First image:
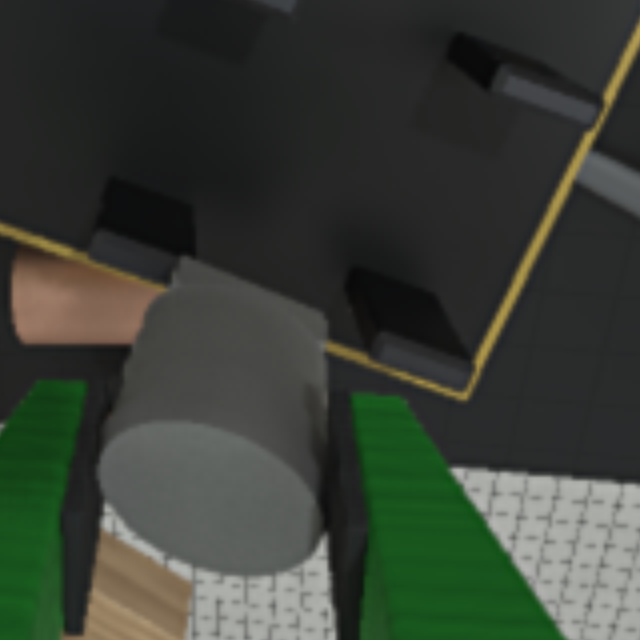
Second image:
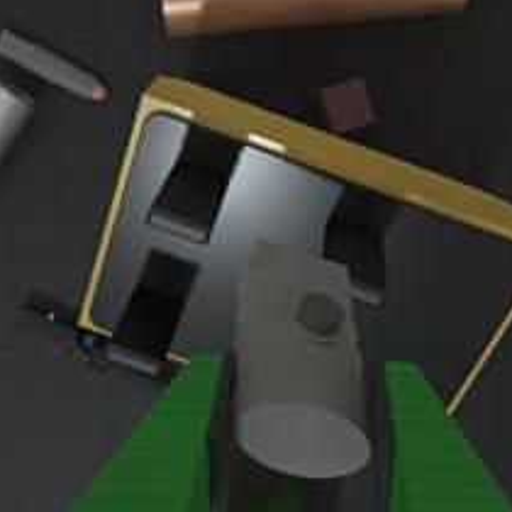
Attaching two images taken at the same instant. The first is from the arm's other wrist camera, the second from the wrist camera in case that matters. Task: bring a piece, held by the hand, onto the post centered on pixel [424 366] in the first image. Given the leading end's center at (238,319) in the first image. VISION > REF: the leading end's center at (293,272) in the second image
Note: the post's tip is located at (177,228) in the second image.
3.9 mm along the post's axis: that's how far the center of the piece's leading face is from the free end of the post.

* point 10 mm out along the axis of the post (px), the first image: (435,392)
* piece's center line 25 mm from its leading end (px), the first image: (228,378)
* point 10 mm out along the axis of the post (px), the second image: (169,246)
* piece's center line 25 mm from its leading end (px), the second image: (296,329)
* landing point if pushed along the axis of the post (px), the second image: (294,264)
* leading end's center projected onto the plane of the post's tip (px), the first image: (237,310)
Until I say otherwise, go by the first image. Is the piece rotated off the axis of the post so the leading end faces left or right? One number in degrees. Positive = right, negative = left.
+5
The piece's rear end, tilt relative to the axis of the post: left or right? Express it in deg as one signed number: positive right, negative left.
-5
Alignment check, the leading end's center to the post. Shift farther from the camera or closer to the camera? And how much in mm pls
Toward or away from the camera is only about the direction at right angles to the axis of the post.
18.4 mm farther
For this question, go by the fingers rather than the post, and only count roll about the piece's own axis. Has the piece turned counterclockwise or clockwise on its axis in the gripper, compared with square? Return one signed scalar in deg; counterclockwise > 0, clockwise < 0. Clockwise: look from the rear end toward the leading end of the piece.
-20
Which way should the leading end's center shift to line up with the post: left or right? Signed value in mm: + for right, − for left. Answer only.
+26.8
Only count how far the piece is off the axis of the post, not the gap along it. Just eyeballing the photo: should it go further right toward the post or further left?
It should go further right.
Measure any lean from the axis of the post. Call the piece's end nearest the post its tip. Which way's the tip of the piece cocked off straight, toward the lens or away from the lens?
Away
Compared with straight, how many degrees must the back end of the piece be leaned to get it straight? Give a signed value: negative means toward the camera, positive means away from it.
+3°
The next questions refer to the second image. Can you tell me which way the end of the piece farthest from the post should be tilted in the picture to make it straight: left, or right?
Left
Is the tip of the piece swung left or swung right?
It's swung left.
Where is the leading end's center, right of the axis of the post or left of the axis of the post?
right
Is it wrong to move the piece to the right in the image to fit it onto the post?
Yes
